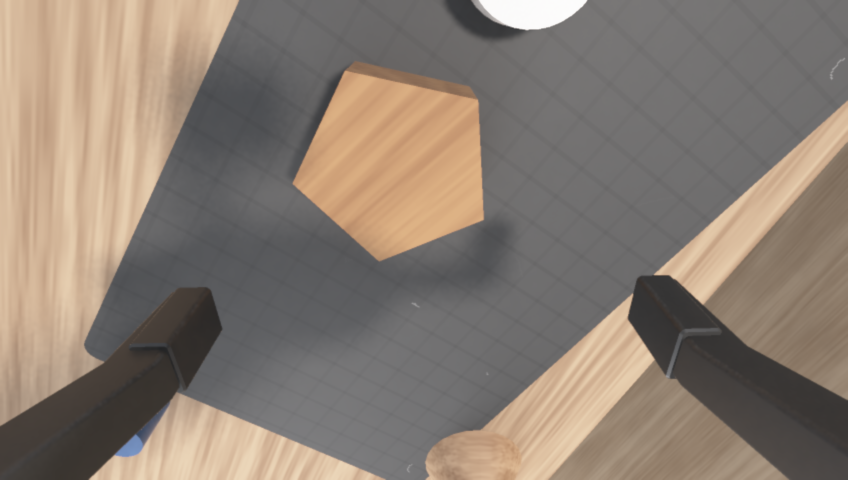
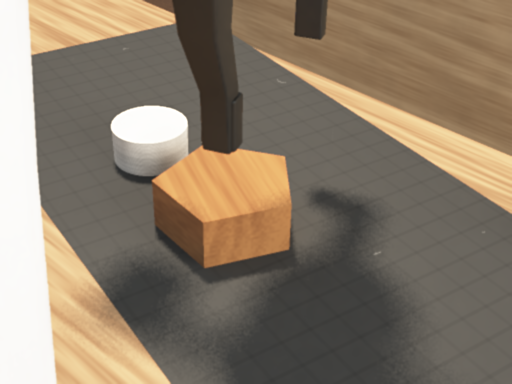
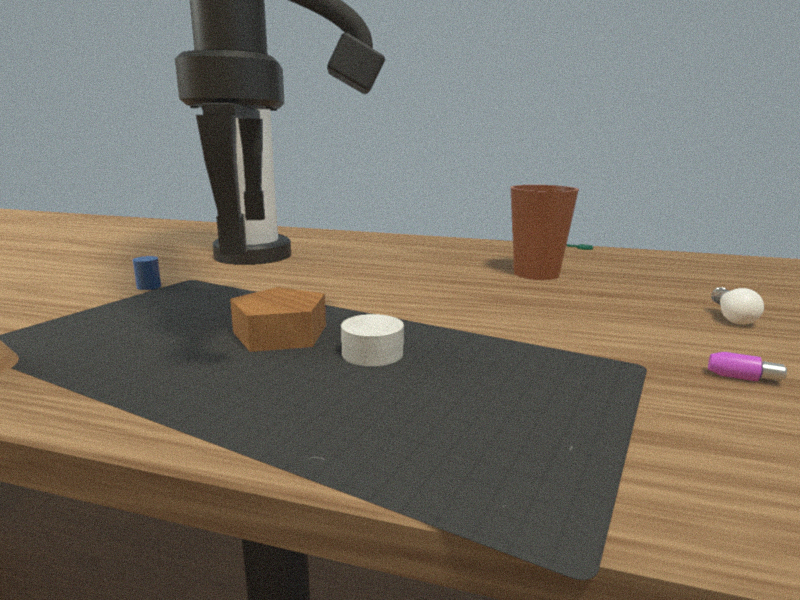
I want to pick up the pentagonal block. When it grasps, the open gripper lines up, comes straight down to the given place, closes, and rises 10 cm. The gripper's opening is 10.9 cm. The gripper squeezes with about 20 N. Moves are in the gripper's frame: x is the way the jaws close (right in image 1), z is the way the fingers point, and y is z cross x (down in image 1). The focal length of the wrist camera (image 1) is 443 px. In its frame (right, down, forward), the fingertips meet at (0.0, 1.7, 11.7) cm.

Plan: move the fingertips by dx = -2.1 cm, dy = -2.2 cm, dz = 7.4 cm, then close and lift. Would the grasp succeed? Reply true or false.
true

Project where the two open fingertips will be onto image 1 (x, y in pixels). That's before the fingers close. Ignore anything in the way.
(225, 148) and (505, 141)

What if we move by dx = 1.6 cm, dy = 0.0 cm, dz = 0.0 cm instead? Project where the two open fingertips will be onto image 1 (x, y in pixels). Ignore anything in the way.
(277, 307) and (690, 296)

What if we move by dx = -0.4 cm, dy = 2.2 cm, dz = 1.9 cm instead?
(245, 328) and (581, 319)

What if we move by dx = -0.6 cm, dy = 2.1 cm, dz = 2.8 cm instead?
(248, 308) and (566, 300)

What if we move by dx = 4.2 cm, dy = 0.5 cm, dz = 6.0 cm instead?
(390, 222) and (670, 215)
